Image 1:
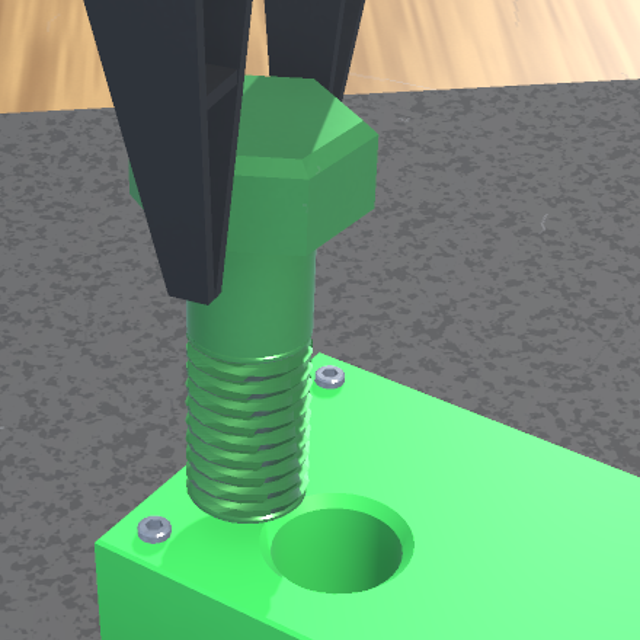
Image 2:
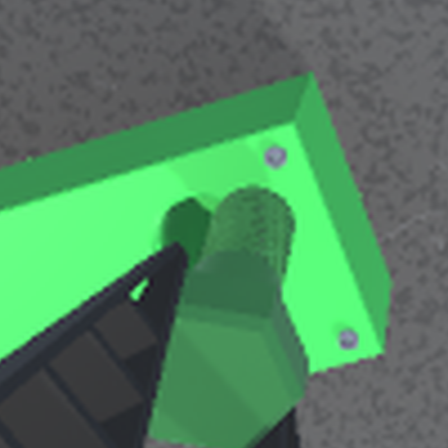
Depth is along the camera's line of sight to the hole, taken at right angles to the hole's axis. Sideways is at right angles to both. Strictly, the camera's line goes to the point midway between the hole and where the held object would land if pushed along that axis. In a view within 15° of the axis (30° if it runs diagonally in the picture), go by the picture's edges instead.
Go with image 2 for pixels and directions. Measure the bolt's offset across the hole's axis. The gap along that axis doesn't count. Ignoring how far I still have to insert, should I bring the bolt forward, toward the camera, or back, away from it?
I should bring it back.

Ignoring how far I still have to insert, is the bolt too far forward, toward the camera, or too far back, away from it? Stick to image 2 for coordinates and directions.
It's too far forward.

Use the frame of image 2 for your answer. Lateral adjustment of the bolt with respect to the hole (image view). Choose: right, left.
Left

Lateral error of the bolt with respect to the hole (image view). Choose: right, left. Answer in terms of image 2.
Right

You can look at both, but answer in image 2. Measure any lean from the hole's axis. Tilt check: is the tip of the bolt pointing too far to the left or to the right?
left

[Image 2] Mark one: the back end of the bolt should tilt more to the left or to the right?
left

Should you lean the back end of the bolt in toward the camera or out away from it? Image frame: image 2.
toward

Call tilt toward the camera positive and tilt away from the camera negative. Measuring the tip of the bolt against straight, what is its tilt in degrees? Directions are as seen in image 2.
+2°

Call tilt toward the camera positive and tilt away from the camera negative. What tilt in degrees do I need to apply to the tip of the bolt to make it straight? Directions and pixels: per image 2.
-2°
